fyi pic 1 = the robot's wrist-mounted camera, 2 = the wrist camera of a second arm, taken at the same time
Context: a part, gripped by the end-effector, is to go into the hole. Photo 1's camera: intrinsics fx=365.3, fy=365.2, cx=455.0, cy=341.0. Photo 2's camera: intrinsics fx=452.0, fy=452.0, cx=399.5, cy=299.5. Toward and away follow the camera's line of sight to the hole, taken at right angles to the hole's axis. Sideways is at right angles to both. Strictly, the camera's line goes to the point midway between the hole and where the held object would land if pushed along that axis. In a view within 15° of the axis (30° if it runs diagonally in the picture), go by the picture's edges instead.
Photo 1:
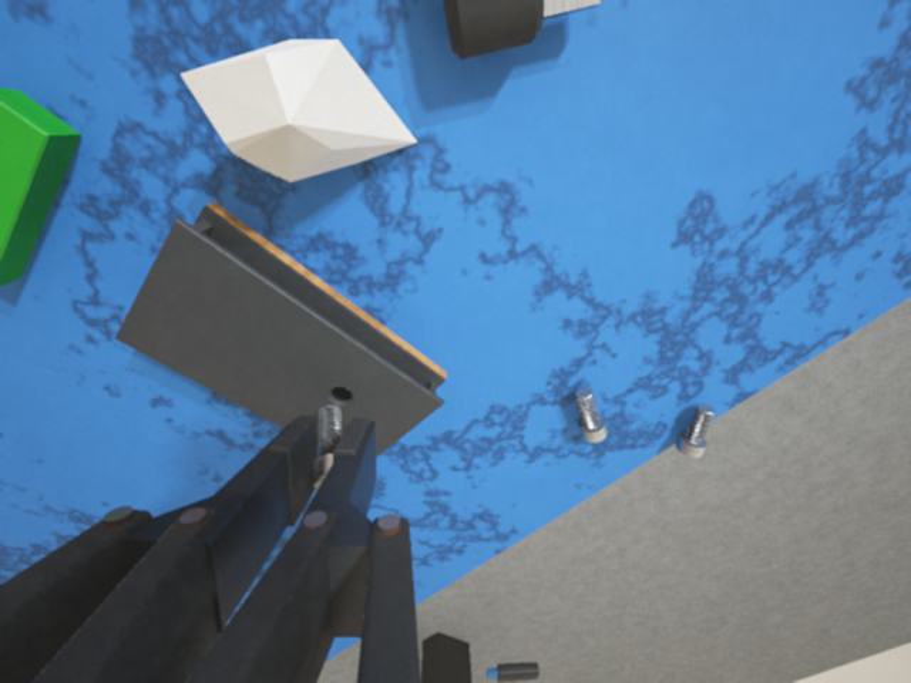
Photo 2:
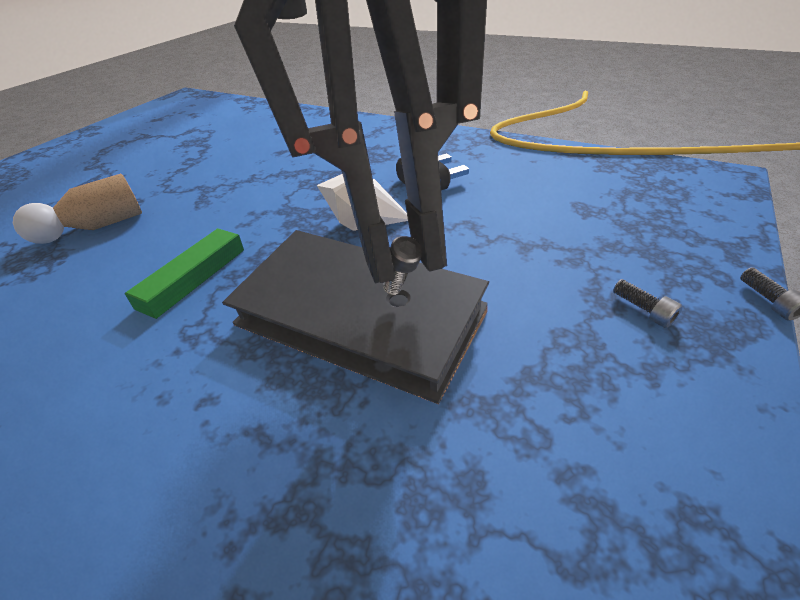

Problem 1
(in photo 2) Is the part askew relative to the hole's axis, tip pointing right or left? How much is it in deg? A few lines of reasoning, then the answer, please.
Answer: Tip at (391, 287)
20 mm back along its center line: (402, 260)
If it were straight, that would be at (387, 250)
The difference has a component of 14.3 px right
At about 2.57 px/mm, that's 14.3 / 2.57 = 5.6 mm
Its rear end leans asin(5.6 / 20) = 16° that way, so its tip points left
=> Left, 16°
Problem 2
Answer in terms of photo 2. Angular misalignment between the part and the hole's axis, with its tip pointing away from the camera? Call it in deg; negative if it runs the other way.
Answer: +15
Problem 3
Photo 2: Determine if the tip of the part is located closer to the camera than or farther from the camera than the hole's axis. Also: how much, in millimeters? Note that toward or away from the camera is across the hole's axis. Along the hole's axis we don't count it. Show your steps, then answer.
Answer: Photo 2: tip at (391, 287), hole at (398, 298)
Photo 1: tip at (330, 410), hole at (340, 396)
Let g be the gap along the axis, d the offset away from photo 2's camera, and s the offset to the right in photo 2
s ≈ -2.1 mm
In photo 2 it looks 4.9 mm out along the axis: 0.7 g + 0.71 d + 0.01 s = 4.9
In photo 1 it looks 6.1 mm out along the axis: 0.7 g - 0.69 d - 0.17 s = 6.1
Solving: g = 7.6 mm, d = -0.6 mm
=> Closer, 0.6 mm
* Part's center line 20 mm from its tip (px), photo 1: (331, 460)
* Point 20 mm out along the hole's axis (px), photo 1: (325, 435)
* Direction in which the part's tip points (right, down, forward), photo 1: [-0.23, -0.76, 0.61]
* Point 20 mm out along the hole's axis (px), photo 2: (394, 263)
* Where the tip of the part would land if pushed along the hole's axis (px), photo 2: (393, 299)
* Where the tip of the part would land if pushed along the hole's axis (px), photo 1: (335, 396)
